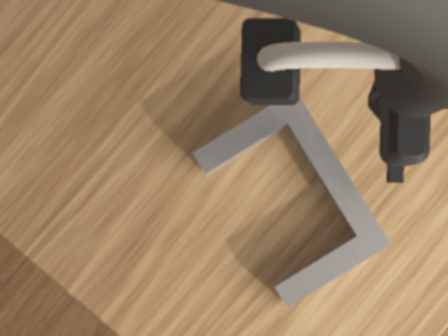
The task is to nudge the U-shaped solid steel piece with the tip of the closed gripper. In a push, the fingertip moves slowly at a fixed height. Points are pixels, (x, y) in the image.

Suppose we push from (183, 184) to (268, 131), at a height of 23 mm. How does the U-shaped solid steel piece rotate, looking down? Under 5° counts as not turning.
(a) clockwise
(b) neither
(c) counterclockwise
a
